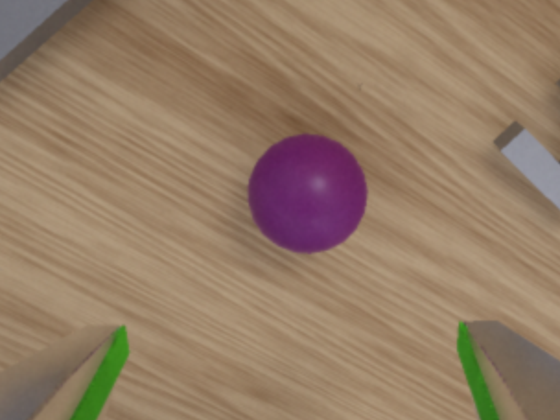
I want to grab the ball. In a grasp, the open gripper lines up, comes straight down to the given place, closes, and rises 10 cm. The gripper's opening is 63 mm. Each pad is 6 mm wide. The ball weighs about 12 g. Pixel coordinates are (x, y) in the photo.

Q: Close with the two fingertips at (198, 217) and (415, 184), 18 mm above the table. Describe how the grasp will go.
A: It's held firmly, and lifts cleanly.
